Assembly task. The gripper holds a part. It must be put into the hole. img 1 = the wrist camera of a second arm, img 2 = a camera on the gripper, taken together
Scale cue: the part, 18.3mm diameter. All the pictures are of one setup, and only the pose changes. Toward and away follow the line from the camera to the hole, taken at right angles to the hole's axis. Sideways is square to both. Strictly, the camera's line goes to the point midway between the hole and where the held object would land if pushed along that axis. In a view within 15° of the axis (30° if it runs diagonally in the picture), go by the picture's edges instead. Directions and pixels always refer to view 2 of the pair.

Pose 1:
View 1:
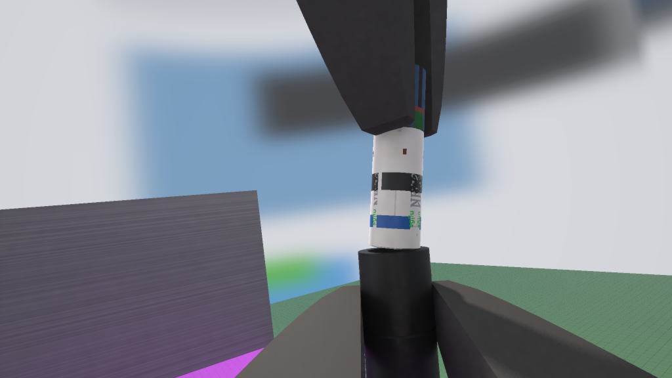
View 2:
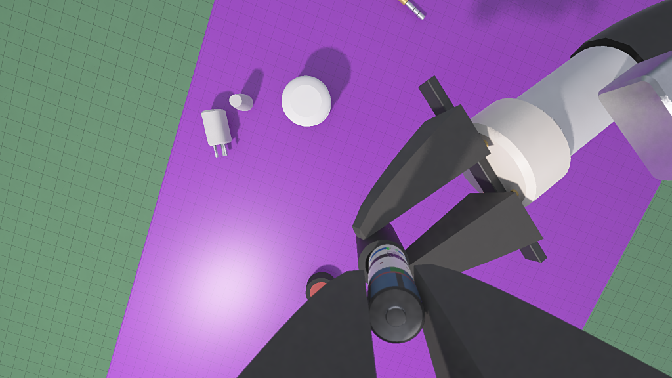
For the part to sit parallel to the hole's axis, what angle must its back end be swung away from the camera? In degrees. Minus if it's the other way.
6
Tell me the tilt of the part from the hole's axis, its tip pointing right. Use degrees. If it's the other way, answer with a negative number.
2
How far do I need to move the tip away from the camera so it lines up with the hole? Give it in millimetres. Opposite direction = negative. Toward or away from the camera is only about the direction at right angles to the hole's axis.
1.0
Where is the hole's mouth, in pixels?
[383, 264]
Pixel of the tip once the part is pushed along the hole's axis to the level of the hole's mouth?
[387, 261]

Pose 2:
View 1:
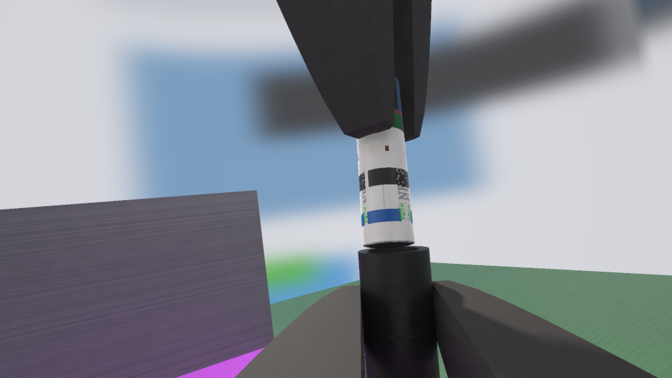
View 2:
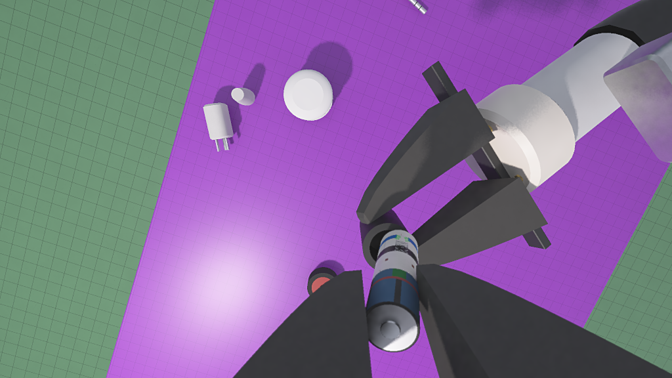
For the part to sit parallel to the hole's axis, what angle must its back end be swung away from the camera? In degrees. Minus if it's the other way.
-2
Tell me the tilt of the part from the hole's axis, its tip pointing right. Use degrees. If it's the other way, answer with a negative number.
12
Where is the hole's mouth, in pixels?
[388, 248]
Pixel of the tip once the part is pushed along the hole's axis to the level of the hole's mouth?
[398, 245]

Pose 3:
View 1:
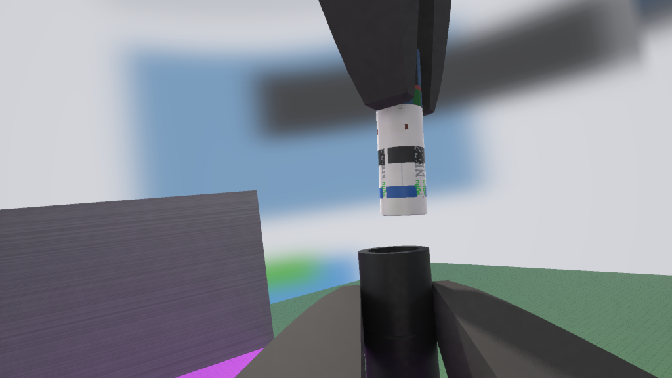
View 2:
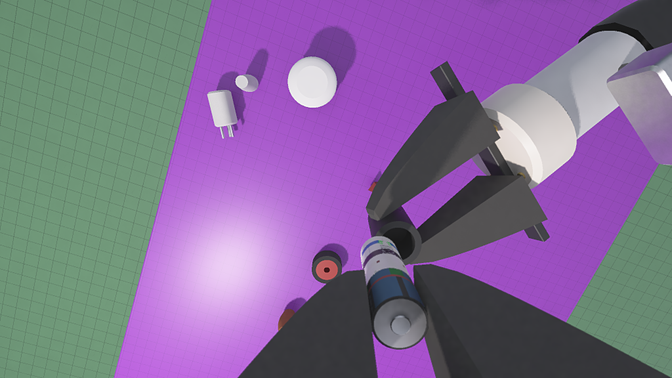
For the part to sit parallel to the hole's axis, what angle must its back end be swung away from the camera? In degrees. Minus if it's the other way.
2
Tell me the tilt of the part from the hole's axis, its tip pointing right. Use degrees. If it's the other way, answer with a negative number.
-2
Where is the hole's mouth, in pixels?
[397, 244]
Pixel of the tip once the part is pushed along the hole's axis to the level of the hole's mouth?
[376, 244]

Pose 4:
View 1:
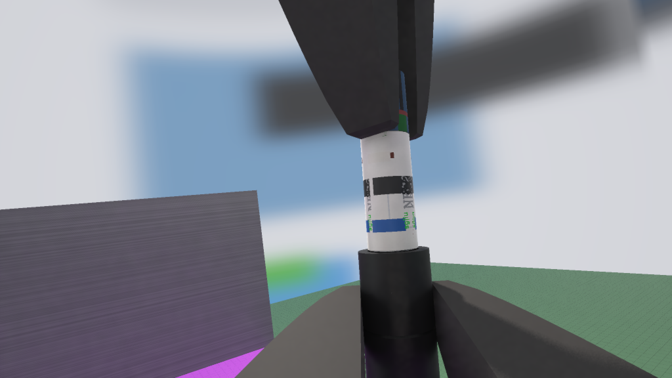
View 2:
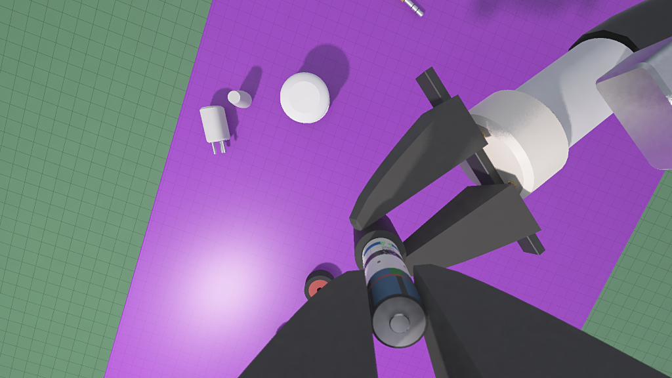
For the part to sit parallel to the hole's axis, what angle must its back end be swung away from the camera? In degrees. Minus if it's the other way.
0
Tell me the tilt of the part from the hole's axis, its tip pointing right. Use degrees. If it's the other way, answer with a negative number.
0
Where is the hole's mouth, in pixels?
[380, 255]
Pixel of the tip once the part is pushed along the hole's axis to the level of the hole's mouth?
[380, 255]

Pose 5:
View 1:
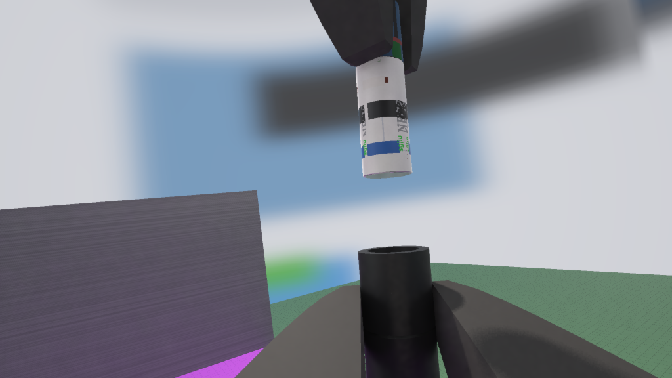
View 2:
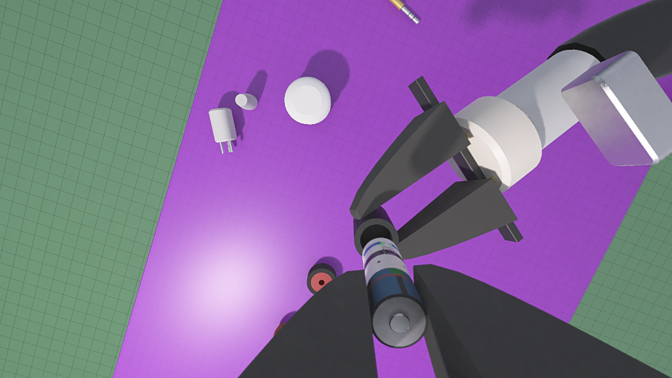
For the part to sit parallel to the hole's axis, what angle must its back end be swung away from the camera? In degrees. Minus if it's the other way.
0
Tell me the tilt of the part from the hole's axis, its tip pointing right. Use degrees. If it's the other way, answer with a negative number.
0
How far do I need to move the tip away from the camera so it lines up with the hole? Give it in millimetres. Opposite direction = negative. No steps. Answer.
0.0
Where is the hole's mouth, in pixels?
[376, 240]
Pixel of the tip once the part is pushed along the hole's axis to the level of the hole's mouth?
[376, 240]
